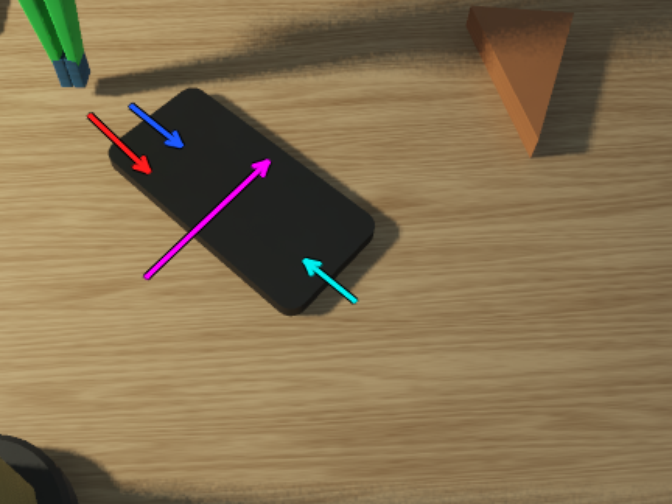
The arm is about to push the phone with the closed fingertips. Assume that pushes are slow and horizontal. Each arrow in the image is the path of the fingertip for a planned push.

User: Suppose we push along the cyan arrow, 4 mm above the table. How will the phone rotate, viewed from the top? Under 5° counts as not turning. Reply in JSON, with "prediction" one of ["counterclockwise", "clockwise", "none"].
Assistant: {"prediction": "none"}
